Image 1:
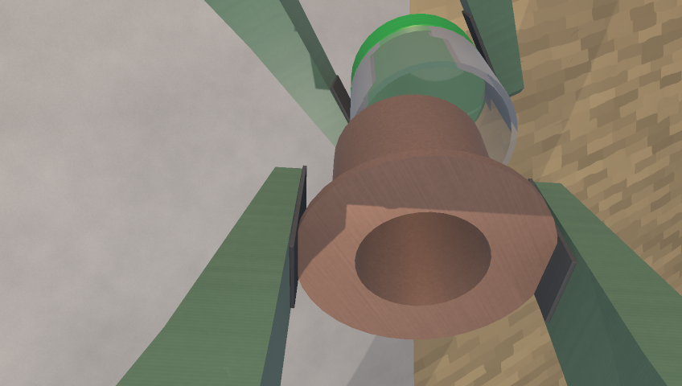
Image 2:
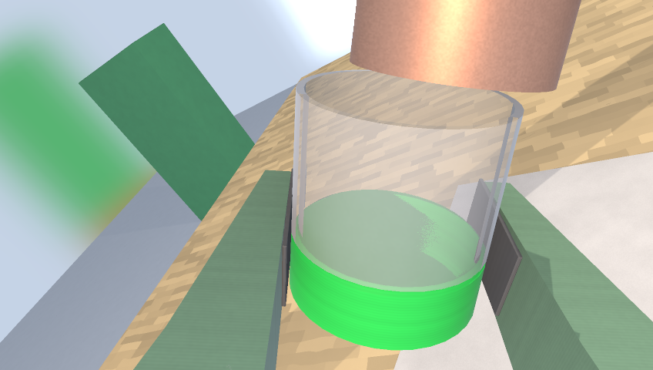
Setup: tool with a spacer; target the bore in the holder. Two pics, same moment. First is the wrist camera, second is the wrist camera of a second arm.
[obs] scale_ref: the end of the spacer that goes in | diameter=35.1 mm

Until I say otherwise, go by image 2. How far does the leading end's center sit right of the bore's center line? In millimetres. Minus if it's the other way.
6.6
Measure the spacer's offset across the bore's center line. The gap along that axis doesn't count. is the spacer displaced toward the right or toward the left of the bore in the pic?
toward the right
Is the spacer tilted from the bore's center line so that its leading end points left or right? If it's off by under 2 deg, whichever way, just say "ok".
ok
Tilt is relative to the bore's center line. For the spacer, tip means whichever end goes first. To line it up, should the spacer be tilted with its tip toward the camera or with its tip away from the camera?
Tilt it 4° with its tip away from the camera.
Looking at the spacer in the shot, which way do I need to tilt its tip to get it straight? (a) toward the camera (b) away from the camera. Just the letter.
b
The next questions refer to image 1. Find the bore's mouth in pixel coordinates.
[432, 142]
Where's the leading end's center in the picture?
[408, 161]
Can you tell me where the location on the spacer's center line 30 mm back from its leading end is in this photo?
[420, 253]
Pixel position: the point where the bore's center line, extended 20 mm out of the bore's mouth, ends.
[445, 187]
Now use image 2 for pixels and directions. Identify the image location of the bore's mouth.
[406, 93]
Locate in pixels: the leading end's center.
[448, 71]
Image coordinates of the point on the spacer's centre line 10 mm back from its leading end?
[460, 11]
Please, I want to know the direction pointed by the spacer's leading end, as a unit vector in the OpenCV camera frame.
[-0.10, 0.93, 0.36]
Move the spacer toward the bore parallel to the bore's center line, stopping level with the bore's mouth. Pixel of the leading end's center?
[444, 95]
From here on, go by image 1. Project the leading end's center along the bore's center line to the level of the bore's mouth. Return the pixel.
[406, 152]
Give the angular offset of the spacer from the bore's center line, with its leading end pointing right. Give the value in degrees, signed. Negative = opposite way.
2
